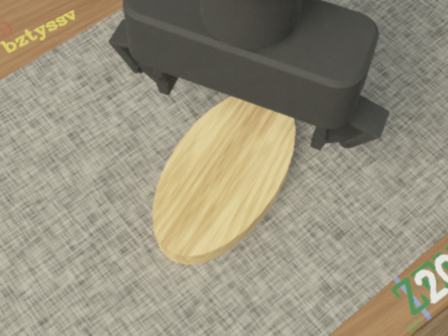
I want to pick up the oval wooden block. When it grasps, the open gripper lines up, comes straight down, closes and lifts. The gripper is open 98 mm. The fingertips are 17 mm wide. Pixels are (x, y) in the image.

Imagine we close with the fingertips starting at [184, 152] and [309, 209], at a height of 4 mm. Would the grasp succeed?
No
